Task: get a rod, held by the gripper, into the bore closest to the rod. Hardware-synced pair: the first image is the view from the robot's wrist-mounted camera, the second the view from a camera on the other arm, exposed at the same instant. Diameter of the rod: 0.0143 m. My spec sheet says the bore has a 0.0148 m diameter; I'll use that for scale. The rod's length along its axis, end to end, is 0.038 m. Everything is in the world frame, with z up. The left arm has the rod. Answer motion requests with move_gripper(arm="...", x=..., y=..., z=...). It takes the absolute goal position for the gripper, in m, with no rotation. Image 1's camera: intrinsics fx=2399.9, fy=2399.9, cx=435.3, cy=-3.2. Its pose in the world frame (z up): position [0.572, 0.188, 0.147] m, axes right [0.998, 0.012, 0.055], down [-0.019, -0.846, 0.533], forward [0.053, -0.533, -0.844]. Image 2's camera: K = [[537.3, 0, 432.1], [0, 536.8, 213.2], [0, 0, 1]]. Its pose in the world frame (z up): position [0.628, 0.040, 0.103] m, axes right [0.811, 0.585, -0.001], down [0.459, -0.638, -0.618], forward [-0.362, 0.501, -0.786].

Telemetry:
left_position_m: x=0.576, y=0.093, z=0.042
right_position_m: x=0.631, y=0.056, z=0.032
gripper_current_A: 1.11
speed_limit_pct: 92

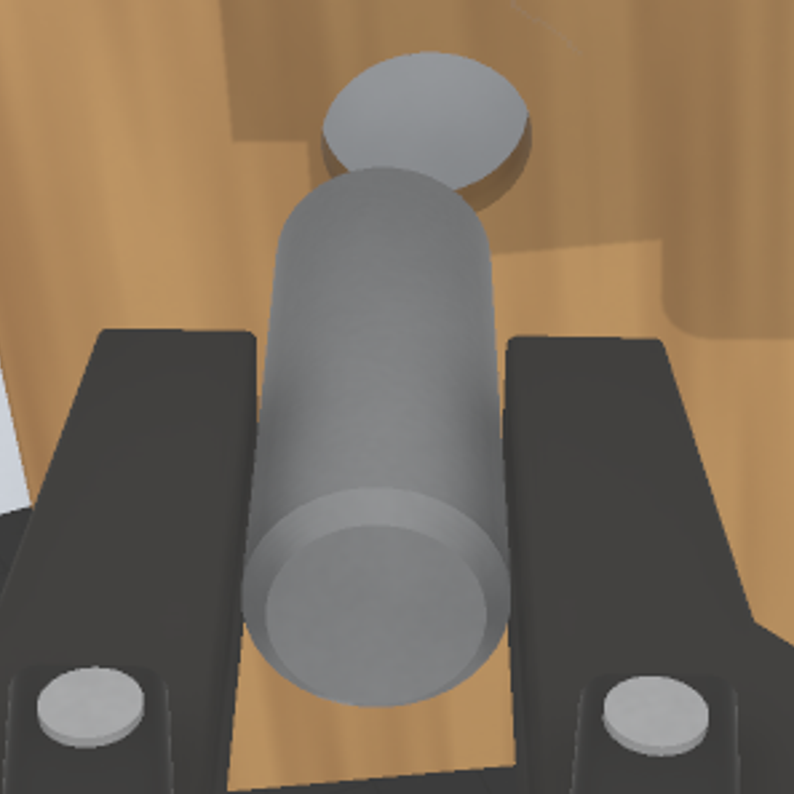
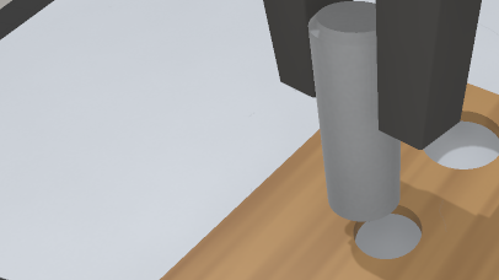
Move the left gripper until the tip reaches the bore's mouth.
move_gripper(arm="left", x=0.579, y=0.095, z=0.032)
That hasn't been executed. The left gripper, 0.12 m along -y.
move_gripper(arm="left", x=0.576, y=-0.027, z=0.042)
